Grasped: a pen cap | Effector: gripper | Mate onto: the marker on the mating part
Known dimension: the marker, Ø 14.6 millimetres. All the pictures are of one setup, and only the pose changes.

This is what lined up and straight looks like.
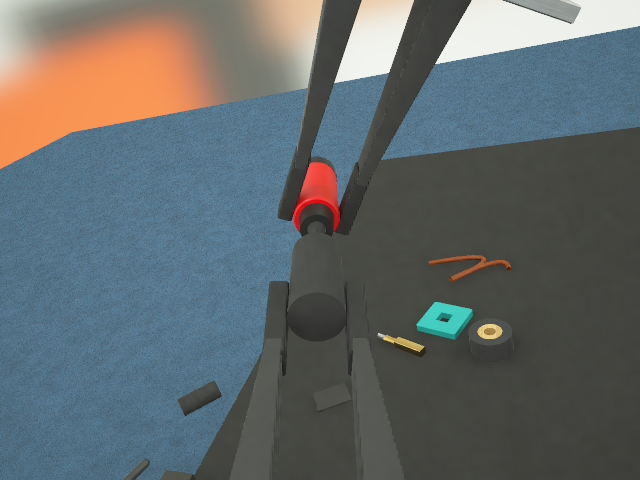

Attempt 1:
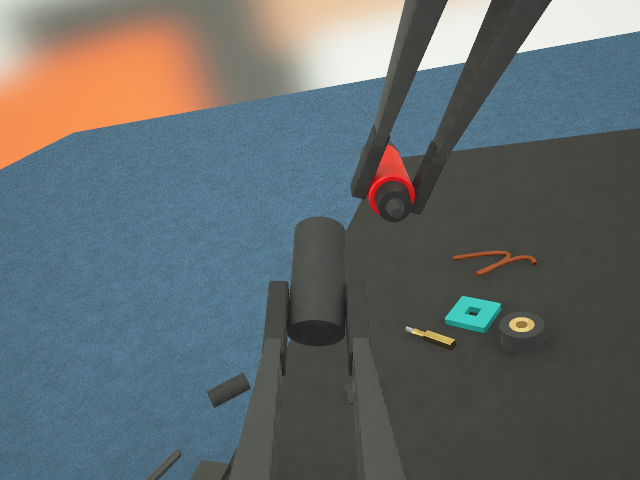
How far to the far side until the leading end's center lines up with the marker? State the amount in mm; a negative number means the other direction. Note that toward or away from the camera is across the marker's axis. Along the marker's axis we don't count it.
+7.7
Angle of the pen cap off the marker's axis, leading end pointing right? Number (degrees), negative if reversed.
+7

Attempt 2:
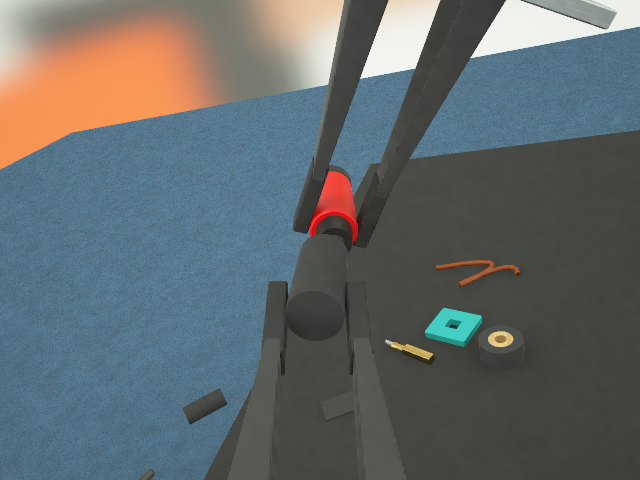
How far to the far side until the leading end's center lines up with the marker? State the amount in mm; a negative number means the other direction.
+0.3
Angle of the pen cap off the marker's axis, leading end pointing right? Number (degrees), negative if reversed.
+5

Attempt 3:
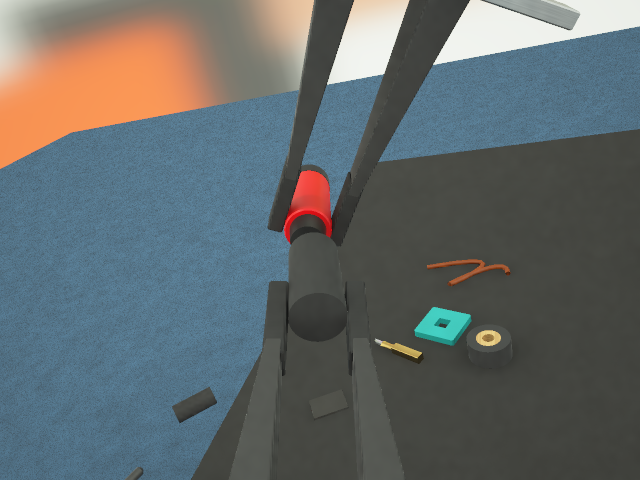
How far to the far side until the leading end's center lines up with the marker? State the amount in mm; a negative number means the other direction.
+1.4
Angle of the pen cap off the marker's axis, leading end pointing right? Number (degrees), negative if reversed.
-2

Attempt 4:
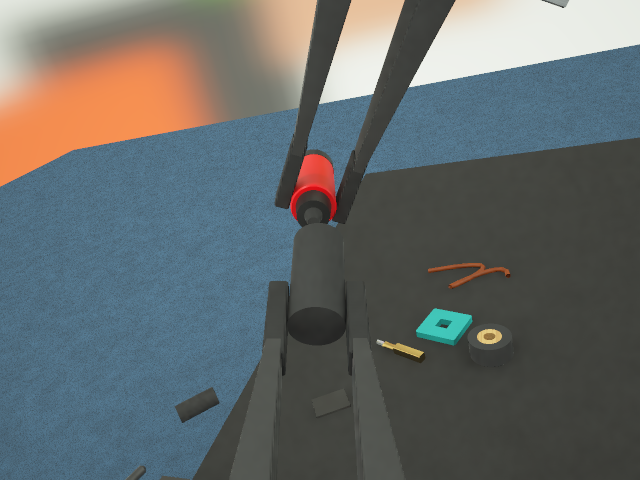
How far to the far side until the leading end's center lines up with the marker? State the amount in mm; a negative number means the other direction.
+0.1
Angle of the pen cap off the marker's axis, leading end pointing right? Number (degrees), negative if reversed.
+1

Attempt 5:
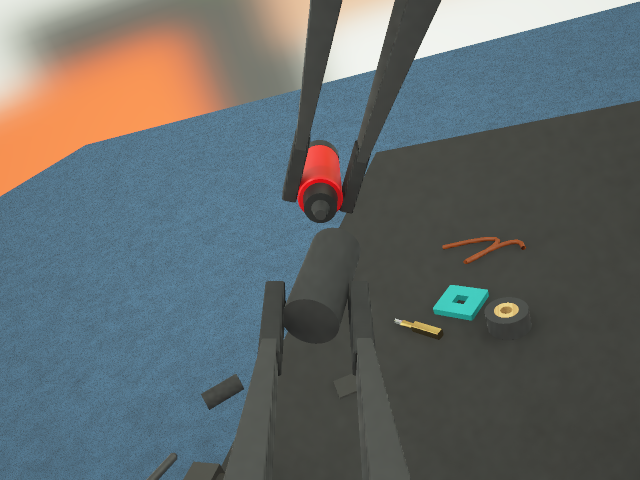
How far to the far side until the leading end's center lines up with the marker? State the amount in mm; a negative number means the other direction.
-2.7
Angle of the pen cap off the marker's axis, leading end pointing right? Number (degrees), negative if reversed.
+14

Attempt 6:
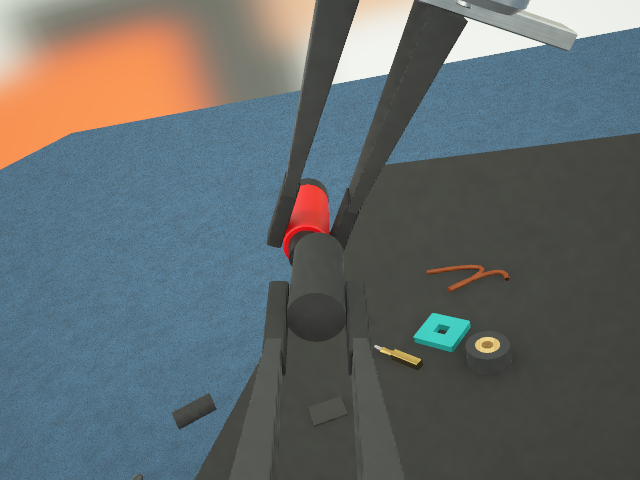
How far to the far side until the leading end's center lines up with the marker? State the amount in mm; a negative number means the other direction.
+7.4
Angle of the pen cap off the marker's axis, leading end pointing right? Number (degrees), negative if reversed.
+1

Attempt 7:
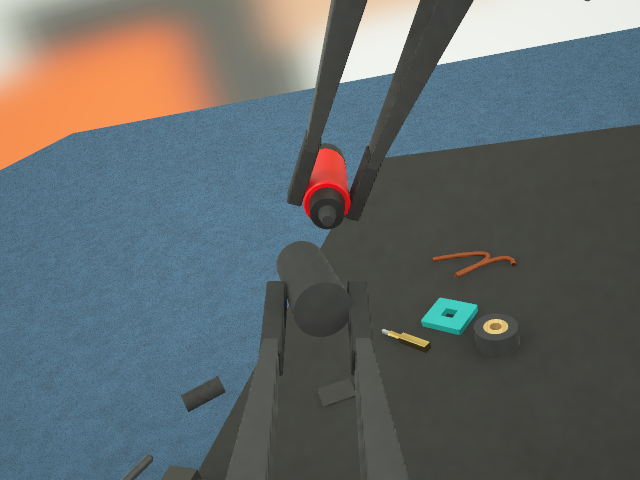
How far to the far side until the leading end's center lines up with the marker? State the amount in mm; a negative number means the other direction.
-10.6
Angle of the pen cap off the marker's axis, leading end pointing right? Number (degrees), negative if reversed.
-11
